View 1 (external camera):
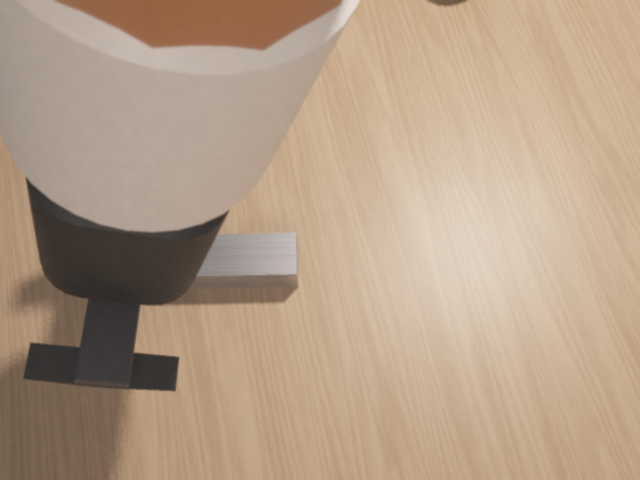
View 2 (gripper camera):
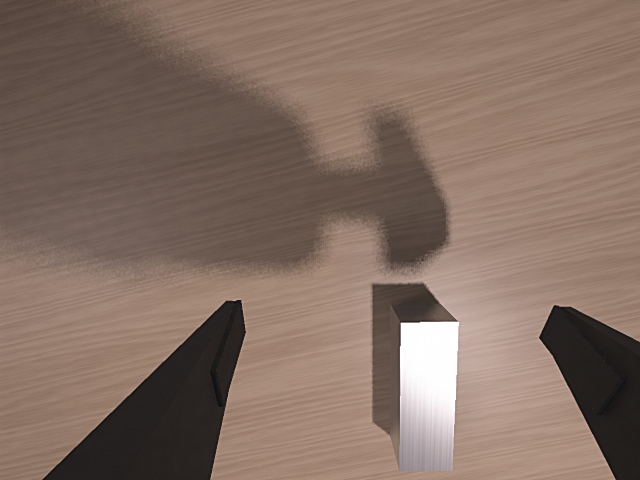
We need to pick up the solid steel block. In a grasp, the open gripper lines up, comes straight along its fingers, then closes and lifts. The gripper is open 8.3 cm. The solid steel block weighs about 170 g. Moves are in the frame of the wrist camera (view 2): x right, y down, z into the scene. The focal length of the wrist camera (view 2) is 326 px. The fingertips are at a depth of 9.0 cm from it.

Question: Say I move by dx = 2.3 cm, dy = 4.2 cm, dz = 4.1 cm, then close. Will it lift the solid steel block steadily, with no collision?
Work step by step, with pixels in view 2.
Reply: Open fingertips: [324, 397] and [532, 401]
Their height above the table: 0.7 cm
Way in: clear.
The fingers overlap it by 1.4 cm from their tips.
Width at the pads: 2.0 cm
Once gripped, the pads press on it head-on.
Weight: about 170 g
Center of mass: [420, 385]
The pads can hold that.
Answer: Yes.

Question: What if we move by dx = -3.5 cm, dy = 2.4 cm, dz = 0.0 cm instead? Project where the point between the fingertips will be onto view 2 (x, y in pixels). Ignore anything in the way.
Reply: [267, 406]

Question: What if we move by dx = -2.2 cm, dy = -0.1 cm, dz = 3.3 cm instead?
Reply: [315, 294]

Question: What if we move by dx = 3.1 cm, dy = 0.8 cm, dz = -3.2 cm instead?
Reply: [606, 408]

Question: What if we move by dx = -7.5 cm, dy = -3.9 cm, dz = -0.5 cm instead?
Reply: [111, 173]

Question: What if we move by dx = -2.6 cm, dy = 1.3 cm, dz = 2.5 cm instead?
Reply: [304, 339]
